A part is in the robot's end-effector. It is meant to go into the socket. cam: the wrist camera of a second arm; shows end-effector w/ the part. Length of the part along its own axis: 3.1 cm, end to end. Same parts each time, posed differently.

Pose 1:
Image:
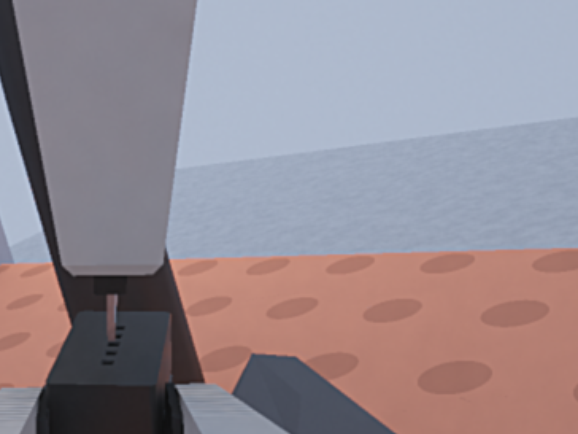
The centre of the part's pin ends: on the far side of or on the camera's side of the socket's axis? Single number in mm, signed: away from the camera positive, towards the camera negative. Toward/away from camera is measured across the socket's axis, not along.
-1.7

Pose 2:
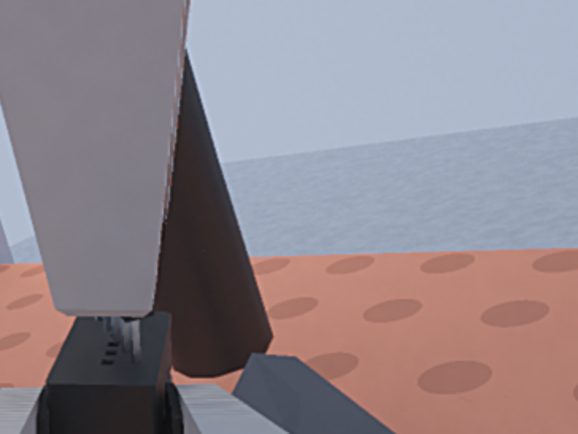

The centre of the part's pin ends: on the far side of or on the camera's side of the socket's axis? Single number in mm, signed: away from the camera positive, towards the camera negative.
-1.9

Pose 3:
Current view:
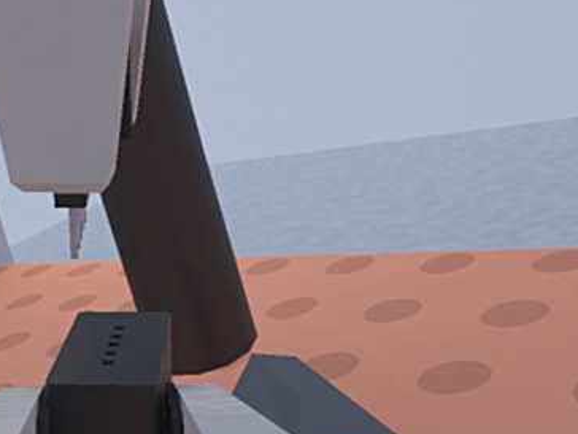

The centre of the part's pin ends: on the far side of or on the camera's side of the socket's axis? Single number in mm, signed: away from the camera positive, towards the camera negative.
-3.1

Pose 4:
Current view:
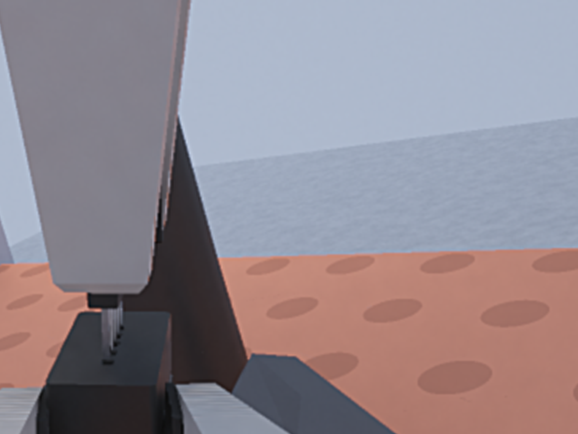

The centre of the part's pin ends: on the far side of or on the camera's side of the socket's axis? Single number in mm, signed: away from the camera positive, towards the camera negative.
0.0

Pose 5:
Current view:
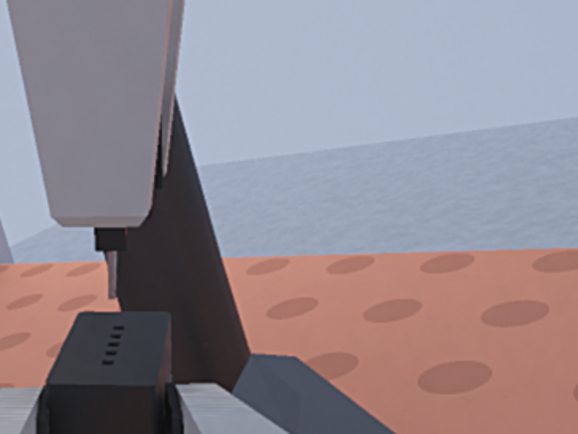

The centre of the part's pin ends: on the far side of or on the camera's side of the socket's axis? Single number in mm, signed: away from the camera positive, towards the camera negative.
1.8

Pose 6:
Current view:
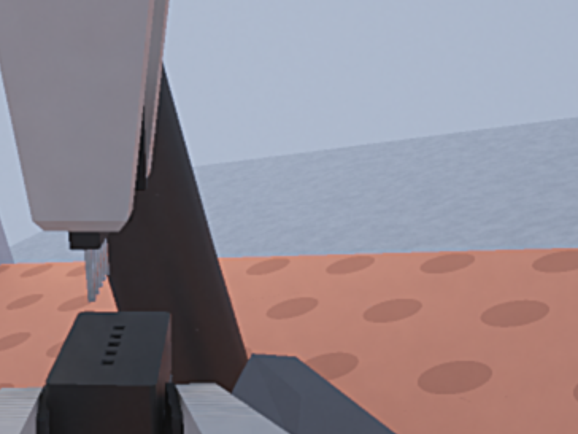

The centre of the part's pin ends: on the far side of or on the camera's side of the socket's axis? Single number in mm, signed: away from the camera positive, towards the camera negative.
-0.6

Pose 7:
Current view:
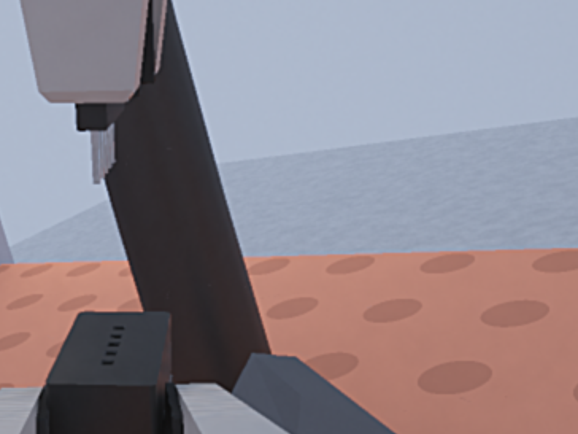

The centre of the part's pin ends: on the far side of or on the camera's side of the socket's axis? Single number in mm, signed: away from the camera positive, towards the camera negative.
2.2

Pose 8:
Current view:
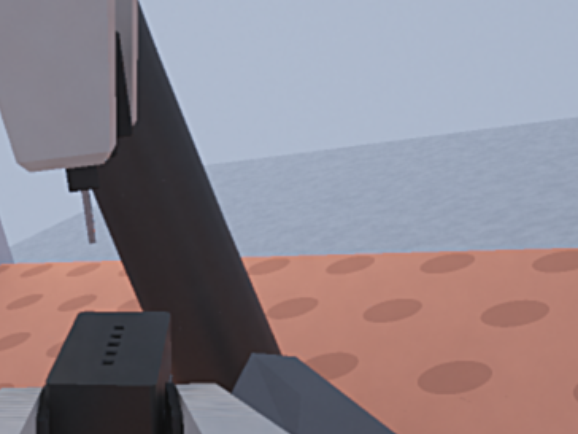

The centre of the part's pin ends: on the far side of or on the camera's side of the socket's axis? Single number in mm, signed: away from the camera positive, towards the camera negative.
1.0
